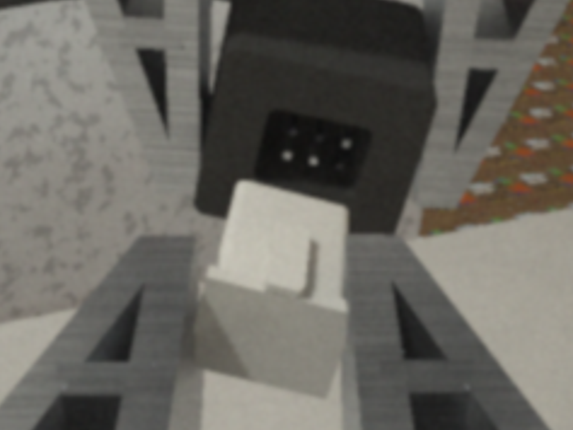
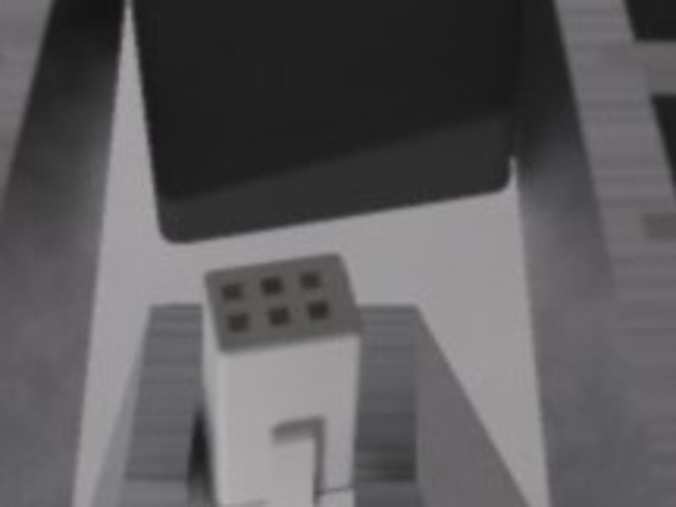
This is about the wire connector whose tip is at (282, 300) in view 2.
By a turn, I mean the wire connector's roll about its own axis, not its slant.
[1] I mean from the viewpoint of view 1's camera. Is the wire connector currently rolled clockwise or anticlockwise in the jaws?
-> clockwise
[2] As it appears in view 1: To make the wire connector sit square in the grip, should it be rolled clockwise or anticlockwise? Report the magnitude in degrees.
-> anticlockwise, 14.7°
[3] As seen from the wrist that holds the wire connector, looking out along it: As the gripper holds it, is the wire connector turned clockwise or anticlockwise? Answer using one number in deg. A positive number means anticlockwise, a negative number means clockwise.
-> -14.7
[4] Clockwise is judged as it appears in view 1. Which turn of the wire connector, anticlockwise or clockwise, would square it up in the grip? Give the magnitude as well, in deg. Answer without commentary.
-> anticlockwise, 14.7°
